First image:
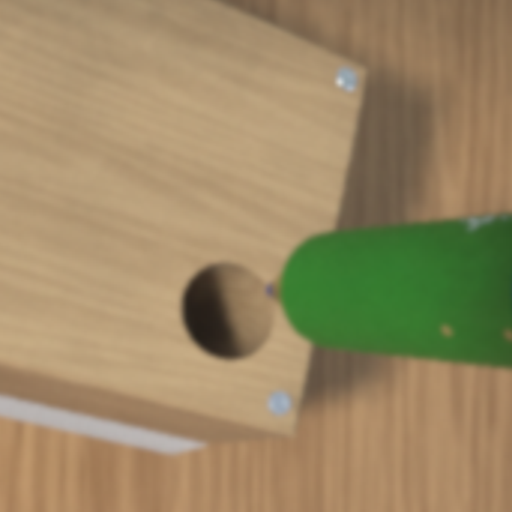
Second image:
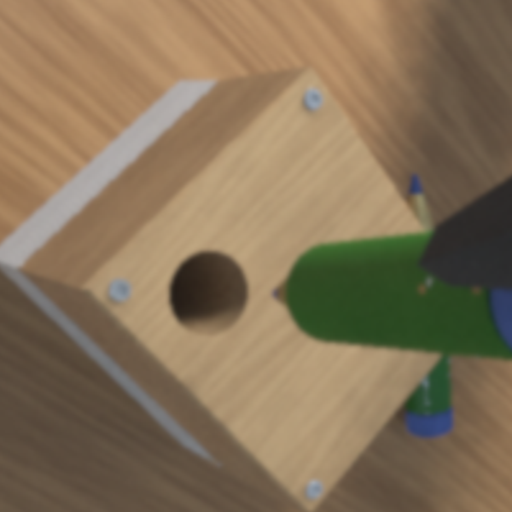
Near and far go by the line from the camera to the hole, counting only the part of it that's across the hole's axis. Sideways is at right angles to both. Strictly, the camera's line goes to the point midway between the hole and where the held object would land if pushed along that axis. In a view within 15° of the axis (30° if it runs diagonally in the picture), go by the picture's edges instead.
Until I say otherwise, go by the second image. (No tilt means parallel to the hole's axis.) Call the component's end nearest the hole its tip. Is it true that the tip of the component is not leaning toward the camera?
Yes
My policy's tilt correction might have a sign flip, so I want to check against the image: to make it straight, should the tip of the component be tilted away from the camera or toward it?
The tip should be tilted toward the camera.
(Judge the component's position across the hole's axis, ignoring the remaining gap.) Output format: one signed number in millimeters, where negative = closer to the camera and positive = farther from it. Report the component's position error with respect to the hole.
1
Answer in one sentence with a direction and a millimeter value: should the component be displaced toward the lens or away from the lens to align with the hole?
It should be displaced 1 mm toward the lens.
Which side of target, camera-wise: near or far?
Far.
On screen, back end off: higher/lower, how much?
Higher, 4.8°
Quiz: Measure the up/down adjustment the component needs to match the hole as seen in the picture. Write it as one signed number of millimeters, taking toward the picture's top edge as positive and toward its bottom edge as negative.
-3 mm
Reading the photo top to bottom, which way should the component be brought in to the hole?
Toward the bottom
